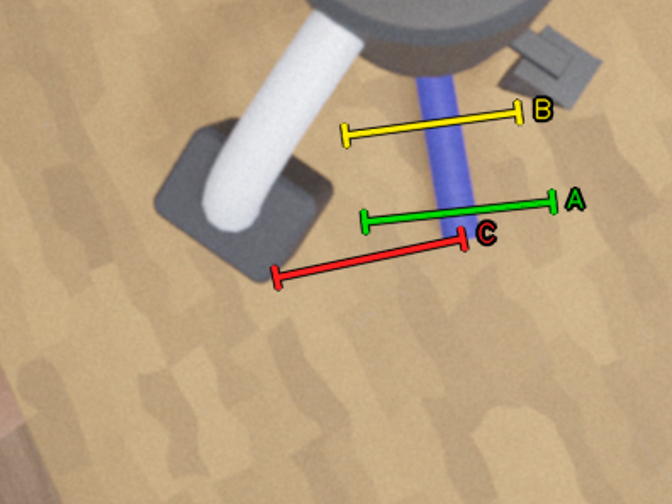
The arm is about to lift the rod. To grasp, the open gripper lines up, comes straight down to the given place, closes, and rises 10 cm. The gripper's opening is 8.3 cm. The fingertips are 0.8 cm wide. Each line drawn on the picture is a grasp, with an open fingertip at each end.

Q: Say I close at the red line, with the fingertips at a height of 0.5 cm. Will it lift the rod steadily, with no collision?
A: No
